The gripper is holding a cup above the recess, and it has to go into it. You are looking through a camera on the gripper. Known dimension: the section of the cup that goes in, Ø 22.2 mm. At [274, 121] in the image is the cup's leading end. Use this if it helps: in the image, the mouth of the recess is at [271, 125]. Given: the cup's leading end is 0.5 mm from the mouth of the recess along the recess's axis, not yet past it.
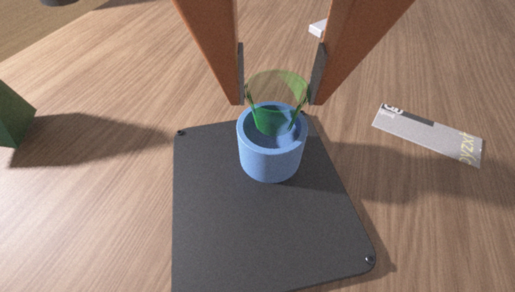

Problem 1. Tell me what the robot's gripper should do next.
It's lined up and straight, so guide it straight in.
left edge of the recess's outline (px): [243, 123]
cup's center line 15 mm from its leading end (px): [275, 102]
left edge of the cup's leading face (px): [255, 120]
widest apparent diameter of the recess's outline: 59 px
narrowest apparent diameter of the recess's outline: 44 px
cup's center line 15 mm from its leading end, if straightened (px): [275, 102]
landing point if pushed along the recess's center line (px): [274, 122]
